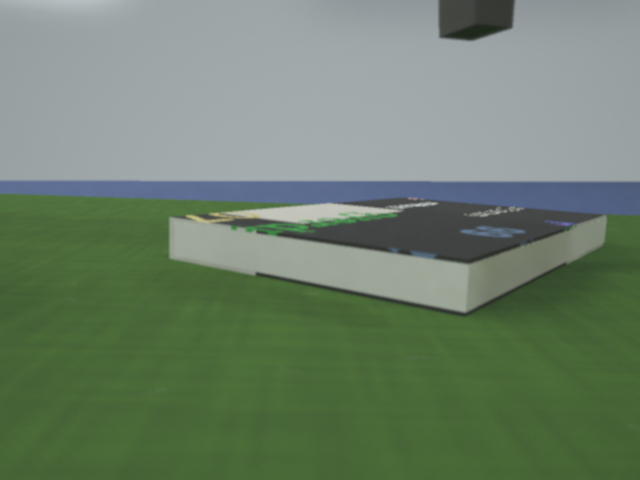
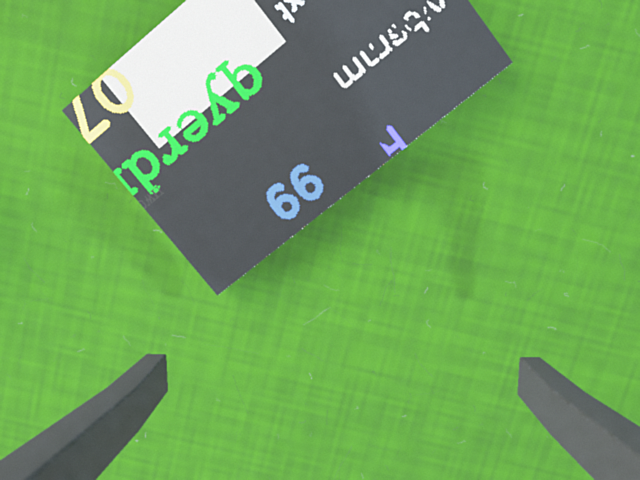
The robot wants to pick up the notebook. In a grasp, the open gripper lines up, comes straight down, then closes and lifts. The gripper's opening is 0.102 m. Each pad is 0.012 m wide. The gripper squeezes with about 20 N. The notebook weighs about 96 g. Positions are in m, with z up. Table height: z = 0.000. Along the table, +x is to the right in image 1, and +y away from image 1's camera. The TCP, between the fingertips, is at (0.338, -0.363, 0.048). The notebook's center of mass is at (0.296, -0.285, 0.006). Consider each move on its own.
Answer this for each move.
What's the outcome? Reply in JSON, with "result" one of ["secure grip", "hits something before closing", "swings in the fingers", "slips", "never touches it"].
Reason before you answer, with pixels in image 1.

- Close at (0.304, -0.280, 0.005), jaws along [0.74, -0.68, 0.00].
Open fingertips: (323, 217) and (607, 257)
Their height above the table: 0.005 m
Way in: clear.
The fingers overlap it by 0.006 m from their tips.
Width at the pads: 0.084 m
Once gripped, the pads press on it about 5° from head-on.
Weight: about 96 g
Center of mass: (420, 233), 0.009 m horizontally from the middle of where it's gripped
The pads can hold that.
Answer: {"result": "secure grip"}

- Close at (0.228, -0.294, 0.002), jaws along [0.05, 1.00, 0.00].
Open fingertips: (138, 275) and (230, 221)
Their height above the table: 0.002 m
Way in: clear.
The fingers overlap it by 0.009 m from their tips.
They meet a corner or a slope.
That's too steep for friction to hold.
Answer: {"result": "slips"}

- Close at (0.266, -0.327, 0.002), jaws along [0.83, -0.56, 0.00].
Open fingertips: (177, 240) and (535, 299)
Their height above the table: 0.002 m
Way in: clear.
The fingers overlap it by 0.009 m from their tips.
Width at the pads: 0.082 m
Once gripped, the pads press on it head-on.
Weight: about 96 g
Center of mass: (420, 233), 0.052 m horizontally from the middle of where it's gripped
The pads can hold that.
Answer: {"result": "secure grip"}

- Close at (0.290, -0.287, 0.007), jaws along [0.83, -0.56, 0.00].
Open fingertips: (271, 213) and (576, 247)
Their height above the table: 0.007 m
Way in: clear.
The fingers overlap it by 0.004 m from their tips.
Width at the pads: 0.082 m
Once gripped, the pads press on it head-on.
Weight: about 96 g
Center of mass: (420, 233), 0.006 m horizontally from the middle of where it's gripped
The pads can hold that.
Answer: {"result": "secure grip"}

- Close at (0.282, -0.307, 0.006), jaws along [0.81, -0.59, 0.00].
Open fingertips: (247, 221) and (576, 266)
Their height above the table: 0.006 m
Way in: clear.
The fingers overlap it by 0.005 m from their tips.
Width at the pads: 0.082 m
Once gripped, the pads press on it head-on.
Weight: about 96 g
Center of mass: (420, 233), 0.026 m horizontally from the middle of where it's gripped
The pads can hold that.
Answer: {"result": "secure grip"}
